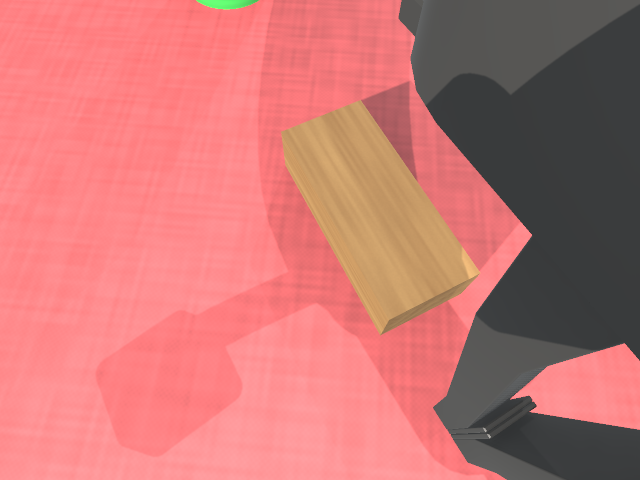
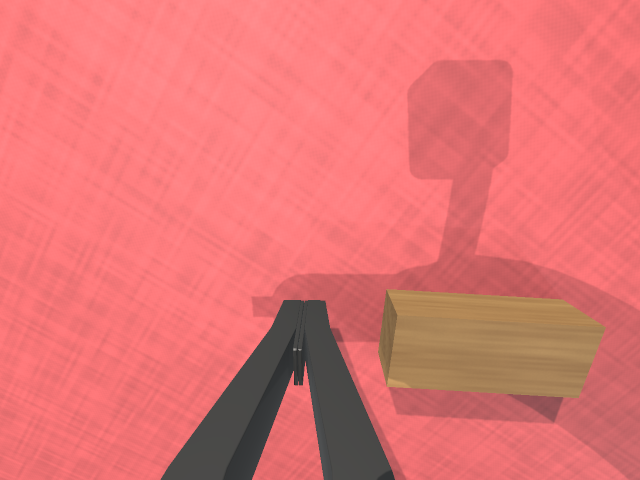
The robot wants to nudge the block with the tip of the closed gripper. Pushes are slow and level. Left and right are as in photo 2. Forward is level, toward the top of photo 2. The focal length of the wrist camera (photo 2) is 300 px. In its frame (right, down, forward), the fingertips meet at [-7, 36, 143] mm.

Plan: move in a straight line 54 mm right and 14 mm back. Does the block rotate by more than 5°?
No.
